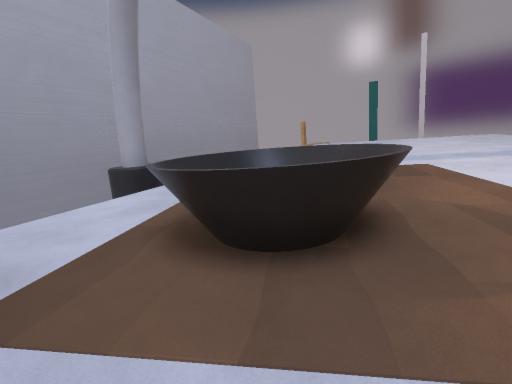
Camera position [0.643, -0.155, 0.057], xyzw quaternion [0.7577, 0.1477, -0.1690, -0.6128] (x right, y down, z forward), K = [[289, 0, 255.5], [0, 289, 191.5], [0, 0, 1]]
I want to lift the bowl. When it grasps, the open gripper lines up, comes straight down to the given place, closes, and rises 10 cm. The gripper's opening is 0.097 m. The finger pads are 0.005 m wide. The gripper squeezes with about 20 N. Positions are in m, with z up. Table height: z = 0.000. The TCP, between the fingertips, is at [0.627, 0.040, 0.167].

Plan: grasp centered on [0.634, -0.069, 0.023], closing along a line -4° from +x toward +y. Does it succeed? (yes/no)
no
